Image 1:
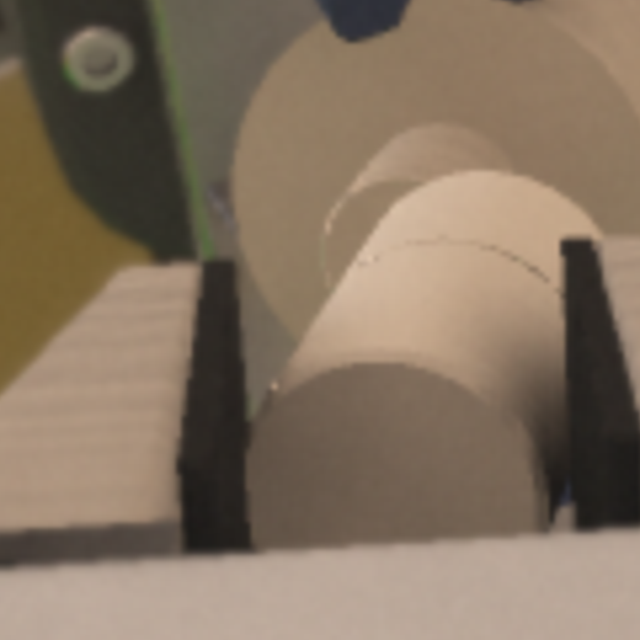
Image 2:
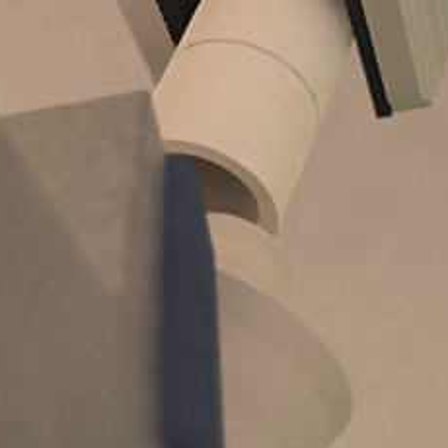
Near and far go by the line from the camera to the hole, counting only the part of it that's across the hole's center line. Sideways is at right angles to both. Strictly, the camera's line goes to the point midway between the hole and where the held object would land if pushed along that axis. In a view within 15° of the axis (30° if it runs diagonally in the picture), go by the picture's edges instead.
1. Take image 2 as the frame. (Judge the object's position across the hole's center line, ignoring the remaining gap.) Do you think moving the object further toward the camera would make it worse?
Yes

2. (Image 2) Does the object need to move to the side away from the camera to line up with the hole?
Yes

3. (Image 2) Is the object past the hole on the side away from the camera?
No

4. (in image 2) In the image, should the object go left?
Yes
